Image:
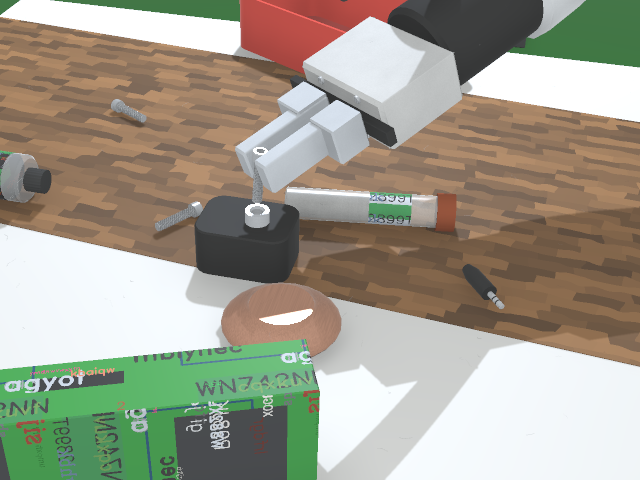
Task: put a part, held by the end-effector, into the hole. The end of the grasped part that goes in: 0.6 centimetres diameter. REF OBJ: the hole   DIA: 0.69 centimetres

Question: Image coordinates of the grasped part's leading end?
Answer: (257, 200)

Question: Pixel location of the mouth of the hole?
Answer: (257, 210)

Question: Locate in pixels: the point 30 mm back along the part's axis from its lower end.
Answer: (260, 156)

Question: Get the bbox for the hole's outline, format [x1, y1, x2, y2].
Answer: [251, 207, 262, 213]

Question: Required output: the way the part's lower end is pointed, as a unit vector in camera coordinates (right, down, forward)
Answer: [-0.10, 0.81, 0.58]

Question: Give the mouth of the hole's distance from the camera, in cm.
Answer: 57.4 cm

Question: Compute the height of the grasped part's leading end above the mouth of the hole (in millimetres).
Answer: 6.6 mm

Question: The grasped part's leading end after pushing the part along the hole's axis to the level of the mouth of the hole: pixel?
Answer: (257, 210)

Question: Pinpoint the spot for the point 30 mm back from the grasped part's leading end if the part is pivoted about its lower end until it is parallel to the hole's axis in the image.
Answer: (256, 155)

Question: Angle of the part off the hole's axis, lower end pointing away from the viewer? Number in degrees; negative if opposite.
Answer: 1

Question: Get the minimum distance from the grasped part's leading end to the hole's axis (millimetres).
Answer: 0.0 mm
